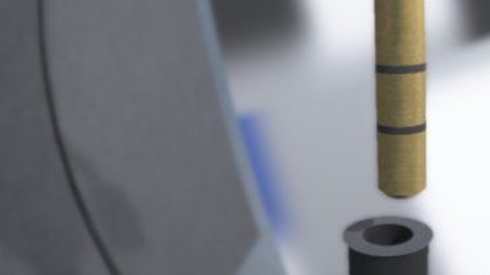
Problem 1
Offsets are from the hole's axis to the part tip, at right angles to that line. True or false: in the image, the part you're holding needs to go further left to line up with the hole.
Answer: True

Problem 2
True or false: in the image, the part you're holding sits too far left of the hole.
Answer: False

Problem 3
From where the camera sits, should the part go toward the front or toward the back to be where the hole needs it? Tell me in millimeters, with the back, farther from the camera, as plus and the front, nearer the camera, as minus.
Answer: +1.4 mm

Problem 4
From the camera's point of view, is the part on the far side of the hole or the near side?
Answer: The near side
